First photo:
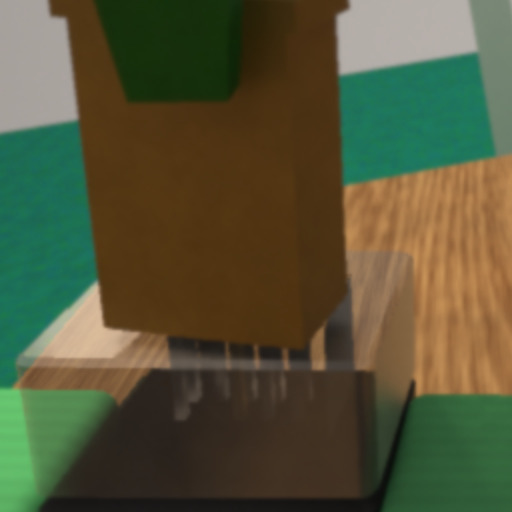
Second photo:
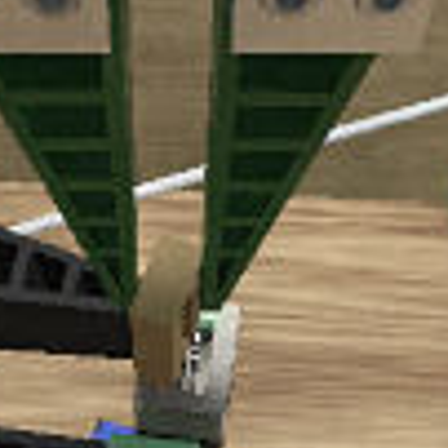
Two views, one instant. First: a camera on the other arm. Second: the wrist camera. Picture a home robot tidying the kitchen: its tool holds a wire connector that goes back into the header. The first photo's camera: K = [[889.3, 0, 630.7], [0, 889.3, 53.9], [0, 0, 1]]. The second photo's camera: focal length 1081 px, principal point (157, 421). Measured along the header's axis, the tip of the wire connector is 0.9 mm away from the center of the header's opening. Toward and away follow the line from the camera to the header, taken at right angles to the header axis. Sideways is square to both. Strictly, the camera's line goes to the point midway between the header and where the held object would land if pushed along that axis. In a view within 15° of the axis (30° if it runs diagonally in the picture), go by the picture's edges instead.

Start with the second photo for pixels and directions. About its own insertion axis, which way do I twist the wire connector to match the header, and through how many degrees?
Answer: Counterclockwise, through 9.1 degrees.

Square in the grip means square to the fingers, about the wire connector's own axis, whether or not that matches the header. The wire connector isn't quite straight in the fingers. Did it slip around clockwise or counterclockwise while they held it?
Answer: It slipped around clockwise, 18.1 degrees.

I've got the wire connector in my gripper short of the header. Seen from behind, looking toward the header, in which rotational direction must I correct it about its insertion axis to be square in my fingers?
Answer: Counter-clockwise
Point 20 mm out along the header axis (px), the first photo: (216, 15)
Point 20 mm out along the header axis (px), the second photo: (191, 288)
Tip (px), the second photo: (166, 352)

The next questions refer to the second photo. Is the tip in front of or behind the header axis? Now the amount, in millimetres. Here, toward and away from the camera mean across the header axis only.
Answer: 0.4 mm in front
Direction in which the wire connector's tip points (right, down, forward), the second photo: [0.01, 0.41, 0.91]
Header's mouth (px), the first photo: (237, 297)
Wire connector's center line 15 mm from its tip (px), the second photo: (166, 305)
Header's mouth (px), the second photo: (188, 352)
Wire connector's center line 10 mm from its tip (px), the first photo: (220, 171)
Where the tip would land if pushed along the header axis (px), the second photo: (166, 354)
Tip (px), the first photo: (231, 314)

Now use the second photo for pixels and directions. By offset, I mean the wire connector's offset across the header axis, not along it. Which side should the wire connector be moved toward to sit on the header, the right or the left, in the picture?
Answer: right

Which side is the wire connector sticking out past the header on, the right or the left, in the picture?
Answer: left
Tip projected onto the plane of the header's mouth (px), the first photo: (232, 326)
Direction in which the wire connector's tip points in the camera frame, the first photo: [-0.05, 0.96, 0.26]
